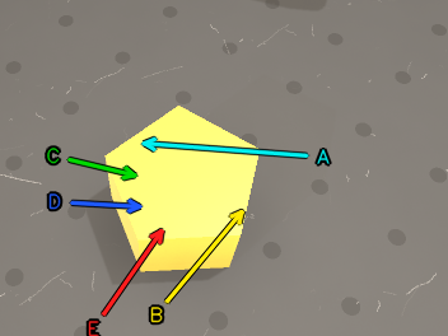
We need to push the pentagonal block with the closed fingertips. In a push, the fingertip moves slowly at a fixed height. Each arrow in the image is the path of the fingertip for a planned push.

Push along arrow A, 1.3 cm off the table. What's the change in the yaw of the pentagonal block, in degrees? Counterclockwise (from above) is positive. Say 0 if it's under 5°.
25
